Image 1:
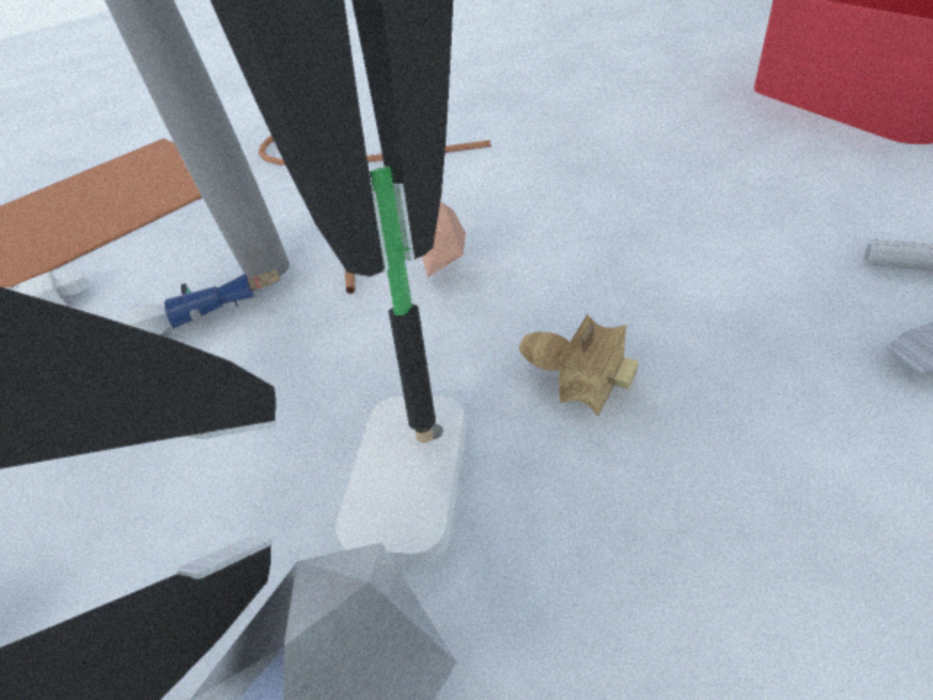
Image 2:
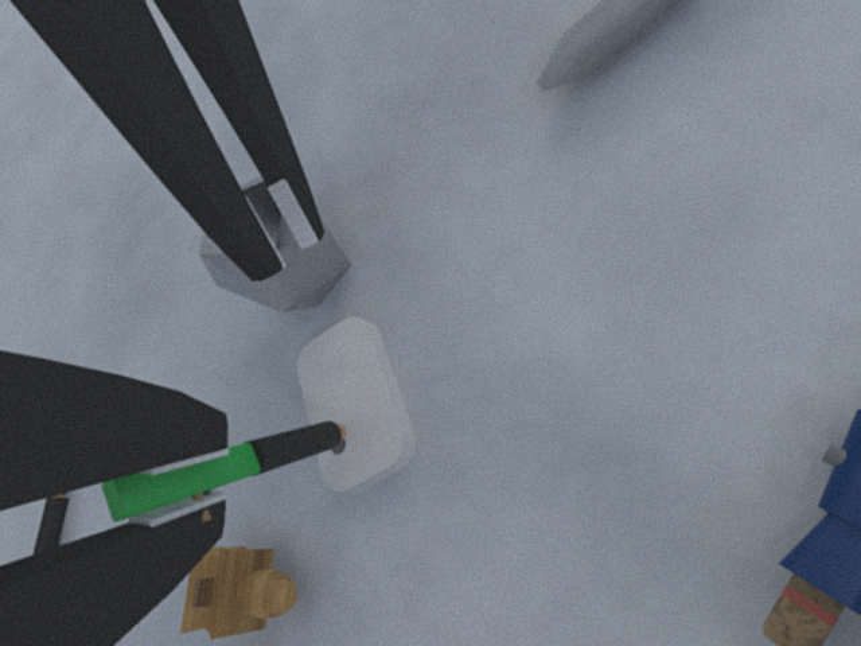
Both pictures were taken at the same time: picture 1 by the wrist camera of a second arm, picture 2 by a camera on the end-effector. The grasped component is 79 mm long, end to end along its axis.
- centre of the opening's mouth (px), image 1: x=434, y=431
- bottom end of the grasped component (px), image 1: x=425, y=438
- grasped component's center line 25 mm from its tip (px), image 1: x=412, y=365
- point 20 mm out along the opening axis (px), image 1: x=421, y=389
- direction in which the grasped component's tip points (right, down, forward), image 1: [0.11, 0.91, 0.41]
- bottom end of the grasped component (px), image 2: x=339, y=432
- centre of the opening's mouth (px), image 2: x=338, y=444
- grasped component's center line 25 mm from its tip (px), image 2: x=292, y=446
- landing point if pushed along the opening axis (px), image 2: x=340, y=432
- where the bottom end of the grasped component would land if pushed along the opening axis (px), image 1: x=425, y=439
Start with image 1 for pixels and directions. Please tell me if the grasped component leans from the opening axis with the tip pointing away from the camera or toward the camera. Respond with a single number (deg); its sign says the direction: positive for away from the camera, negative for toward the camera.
-18.0
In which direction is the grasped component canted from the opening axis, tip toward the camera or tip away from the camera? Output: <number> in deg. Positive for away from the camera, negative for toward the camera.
-18.0
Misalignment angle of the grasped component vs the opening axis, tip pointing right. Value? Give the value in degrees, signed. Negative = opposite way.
-6.3
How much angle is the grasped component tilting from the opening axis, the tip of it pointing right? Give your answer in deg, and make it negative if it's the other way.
-6.3
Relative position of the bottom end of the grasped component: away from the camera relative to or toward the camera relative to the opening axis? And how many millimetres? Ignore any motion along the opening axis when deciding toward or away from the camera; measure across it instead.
2.1 mm toward
